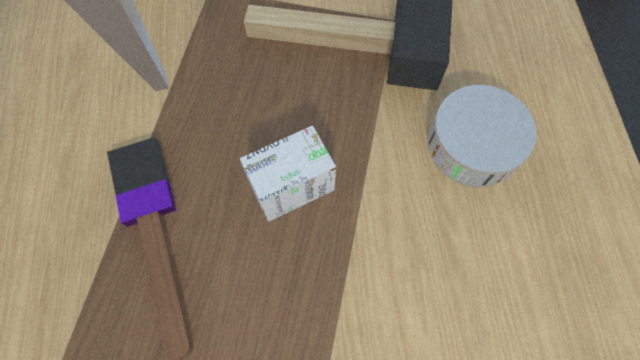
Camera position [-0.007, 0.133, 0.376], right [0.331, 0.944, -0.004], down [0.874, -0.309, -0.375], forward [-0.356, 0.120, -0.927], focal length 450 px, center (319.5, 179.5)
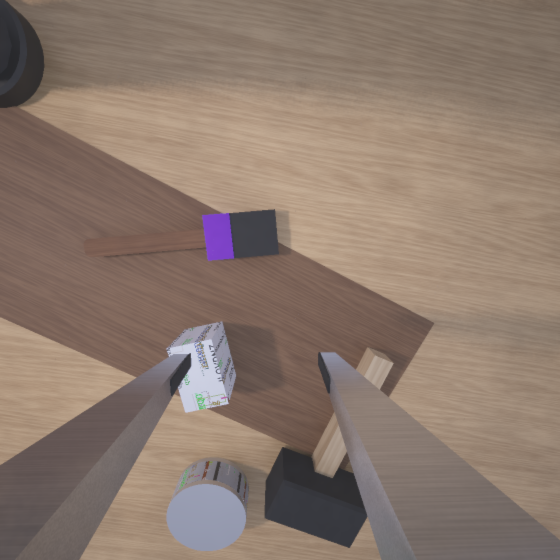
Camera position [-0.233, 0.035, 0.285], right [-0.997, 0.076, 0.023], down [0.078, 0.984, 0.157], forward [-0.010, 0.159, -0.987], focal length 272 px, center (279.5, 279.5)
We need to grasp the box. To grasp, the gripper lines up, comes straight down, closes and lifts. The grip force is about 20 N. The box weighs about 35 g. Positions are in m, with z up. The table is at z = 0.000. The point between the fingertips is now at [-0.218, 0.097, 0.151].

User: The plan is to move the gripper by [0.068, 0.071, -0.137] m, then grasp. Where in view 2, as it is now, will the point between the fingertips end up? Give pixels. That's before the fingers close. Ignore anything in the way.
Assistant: [205, 369]

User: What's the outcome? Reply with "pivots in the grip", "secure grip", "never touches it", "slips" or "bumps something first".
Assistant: secure grip

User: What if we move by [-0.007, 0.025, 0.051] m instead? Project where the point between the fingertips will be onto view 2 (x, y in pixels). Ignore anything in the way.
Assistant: [270, 487]

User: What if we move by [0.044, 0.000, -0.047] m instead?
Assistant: [196, 333]
